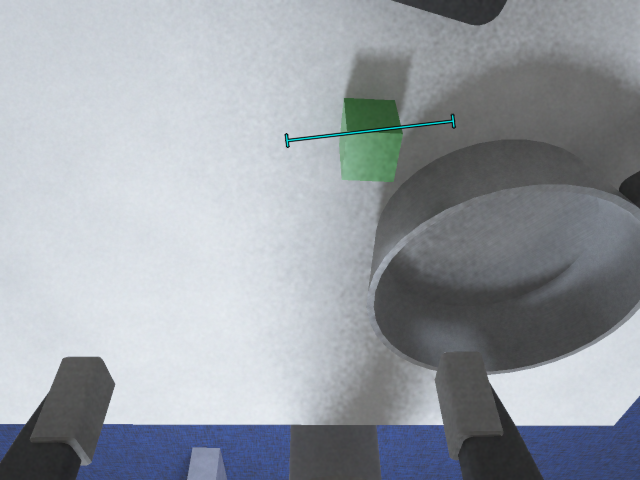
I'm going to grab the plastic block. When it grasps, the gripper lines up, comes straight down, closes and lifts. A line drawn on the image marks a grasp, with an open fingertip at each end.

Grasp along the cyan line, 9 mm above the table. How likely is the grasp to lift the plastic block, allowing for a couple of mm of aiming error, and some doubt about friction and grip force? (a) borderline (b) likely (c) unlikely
b
